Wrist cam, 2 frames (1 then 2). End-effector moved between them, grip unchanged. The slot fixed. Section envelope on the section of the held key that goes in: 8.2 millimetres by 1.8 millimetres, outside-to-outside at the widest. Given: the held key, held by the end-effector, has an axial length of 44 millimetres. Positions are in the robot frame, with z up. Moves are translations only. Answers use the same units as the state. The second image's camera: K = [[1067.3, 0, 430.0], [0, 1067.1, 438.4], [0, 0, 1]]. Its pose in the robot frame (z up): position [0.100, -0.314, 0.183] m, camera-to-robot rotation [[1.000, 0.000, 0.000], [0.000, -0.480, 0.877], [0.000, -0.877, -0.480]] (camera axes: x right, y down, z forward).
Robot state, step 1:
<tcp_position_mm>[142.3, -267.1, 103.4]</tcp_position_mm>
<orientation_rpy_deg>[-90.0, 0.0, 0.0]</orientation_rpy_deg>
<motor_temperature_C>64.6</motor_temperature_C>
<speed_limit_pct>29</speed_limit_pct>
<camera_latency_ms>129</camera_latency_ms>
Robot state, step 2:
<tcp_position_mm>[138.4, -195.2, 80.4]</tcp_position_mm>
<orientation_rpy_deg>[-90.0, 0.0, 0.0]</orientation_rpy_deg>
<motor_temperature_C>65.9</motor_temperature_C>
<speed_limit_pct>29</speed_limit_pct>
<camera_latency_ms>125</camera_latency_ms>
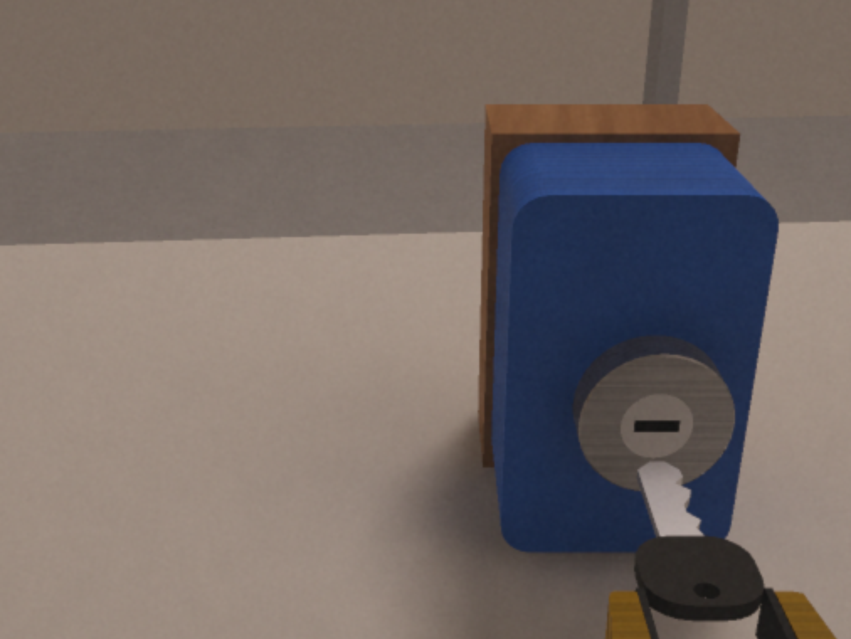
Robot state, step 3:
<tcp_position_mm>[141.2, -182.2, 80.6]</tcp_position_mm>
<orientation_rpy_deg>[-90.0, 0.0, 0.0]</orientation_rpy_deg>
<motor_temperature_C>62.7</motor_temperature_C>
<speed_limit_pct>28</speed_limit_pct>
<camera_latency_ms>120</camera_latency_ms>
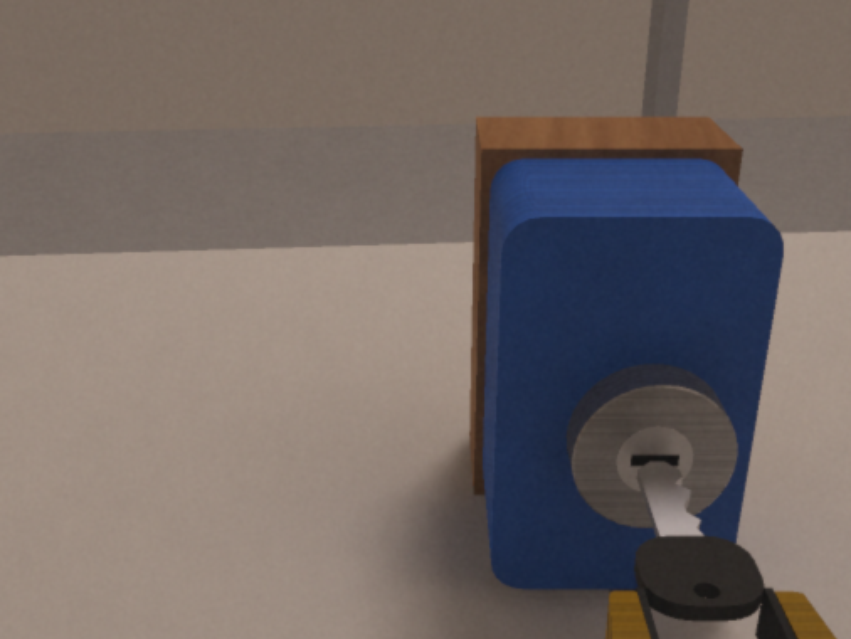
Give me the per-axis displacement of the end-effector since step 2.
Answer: [2.8, 13.0, 0.2]
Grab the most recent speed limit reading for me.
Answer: 28%
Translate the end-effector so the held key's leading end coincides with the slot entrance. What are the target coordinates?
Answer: [141.2, -180.4, 80.7]
